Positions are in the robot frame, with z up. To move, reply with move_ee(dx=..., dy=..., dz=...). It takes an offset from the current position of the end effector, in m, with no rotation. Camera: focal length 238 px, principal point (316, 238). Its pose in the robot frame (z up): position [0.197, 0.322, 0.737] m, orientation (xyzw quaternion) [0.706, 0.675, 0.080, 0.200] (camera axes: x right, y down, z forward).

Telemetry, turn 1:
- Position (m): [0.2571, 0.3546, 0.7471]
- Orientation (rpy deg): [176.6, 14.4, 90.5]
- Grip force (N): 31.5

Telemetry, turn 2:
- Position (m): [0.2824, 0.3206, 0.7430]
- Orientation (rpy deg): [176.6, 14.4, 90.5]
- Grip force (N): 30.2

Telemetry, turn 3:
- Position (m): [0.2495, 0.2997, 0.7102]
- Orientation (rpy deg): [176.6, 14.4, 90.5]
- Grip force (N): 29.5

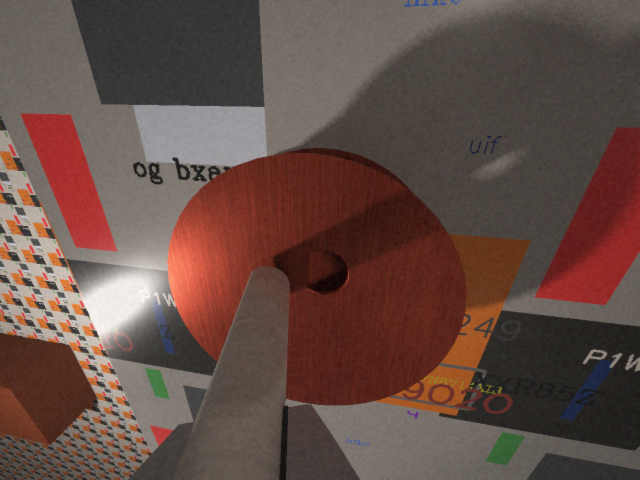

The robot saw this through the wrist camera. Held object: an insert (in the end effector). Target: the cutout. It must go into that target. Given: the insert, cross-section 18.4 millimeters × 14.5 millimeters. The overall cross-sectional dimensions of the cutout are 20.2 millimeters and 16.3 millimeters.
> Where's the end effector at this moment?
[0.2495, 0.2997, 0.7102]
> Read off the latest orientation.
[176.6, 14.4, 90.5]
